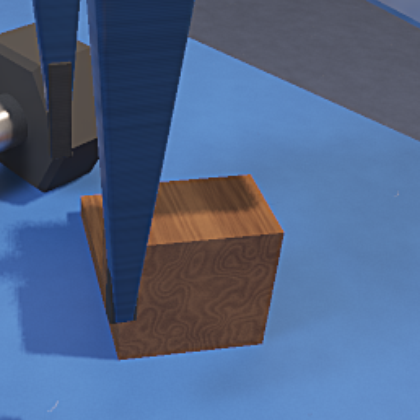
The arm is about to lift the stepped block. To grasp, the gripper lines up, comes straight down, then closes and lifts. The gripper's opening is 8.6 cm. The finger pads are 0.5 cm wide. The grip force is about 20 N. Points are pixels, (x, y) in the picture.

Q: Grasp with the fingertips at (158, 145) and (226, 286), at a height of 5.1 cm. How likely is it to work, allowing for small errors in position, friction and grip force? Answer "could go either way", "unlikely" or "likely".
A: could go either way
